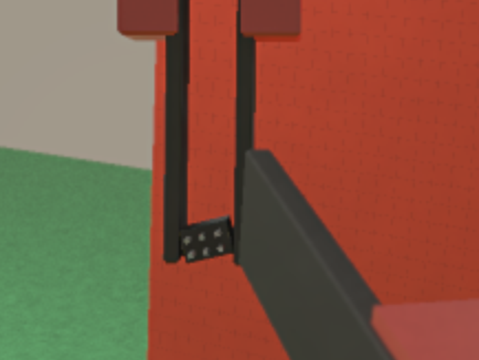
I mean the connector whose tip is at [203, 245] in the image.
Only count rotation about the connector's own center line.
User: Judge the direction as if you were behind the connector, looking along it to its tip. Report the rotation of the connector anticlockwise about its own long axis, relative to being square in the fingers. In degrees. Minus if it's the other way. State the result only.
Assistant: -15
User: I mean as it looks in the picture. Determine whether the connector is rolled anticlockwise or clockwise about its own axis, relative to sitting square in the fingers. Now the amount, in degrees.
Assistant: 15° anticlockwise
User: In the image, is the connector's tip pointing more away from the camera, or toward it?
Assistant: toward
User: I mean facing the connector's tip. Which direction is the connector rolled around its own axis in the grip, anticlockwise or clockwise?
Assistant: anticlockwise
